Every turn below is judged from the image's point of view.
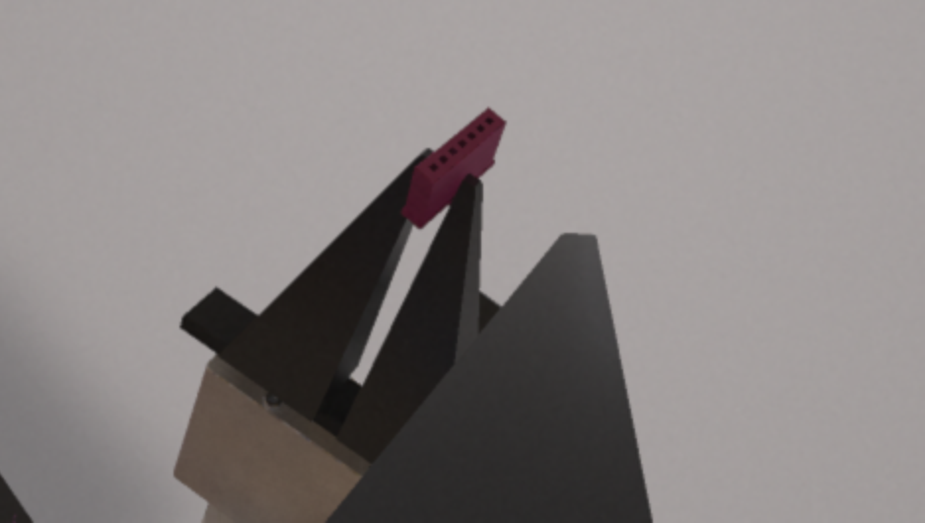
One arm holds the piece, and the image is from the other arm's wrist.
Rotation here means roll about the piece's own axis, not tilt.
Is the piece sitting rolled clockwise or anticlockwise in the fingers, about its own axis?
Clockwise
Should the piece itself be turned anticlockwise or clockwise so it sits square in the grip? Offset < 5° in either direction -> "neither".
Anticlockwise
